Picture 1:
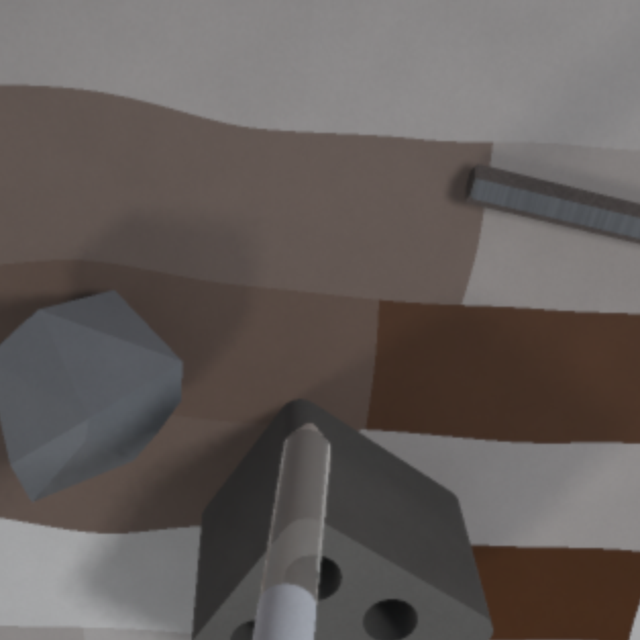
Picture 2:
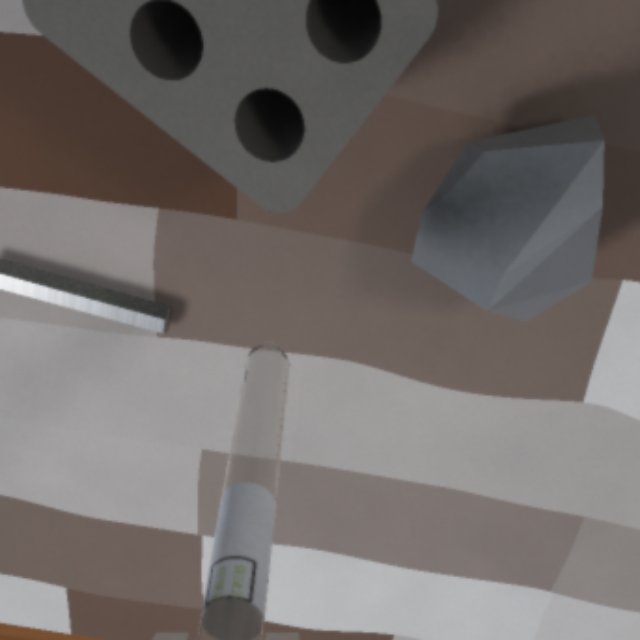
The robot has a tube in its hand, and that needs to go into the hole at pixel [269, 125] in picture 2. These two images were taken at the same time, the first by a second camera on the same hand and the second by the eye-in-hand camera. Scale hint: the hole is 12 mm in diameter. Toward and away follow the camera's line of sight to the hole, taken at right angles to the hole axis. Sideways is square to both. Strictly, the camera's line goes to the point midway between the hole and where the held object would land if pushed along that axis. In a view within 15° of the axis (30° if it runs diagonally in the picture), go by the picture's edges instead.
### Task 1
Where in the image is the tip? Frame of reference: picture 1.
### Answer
[309, 428]
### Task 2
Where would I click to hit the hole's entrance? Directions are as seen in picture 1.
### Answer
[313, 578]
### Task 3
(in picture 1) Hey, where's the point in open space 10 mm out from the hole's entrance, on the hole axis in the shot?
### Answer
[315, 608]
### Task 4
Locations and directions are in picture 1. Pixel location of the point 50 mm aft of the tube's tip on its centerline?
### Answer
[287, 607]
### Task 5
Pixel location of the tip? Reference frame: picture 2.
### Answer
[270, 345]
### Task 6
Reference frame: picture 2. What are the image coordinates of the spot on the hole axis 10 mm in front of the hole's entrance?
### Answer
[259, 146]
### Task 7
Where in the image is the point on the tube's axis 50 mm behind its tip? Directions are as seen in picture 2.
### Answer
[248, 505]
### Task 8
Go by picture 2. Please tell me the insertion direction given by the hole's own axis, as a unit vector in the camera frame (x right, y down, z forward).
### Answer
[0.10, -0.66, 0.74]
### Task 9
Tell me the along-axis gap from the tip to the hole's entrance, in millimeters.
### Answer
6 mm
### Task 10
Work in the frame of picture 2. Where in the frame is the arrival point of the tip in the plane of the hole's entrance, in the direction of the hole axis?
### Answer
[275, 329]
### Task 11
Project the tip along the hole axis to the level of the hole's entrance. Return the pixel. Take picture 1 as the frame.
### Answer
[308, 411]
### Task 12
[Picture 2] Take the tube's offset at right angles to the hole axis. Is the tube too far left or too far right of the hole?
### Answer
right
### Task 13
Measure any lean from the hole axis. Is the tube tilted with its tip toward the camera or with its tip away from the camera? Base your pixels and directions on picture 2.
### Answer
It's tilted 3.8° with its tip away from the camera.
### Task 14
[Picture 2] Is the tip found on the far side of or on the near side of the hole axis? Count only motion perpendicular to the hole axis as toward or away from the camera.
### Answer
Far side
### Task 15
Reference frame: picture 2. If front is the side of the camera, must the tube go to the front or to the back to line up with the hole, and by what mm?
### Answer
To the front, 36 mm.
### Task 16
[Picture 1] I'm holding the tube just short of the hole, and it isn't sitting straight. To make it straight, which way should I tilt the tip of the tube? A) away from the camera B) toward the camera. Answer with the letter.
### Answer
A
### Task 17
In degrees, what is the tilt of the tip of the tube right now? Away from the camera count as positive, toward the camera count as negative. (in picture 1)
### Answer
-1.6°
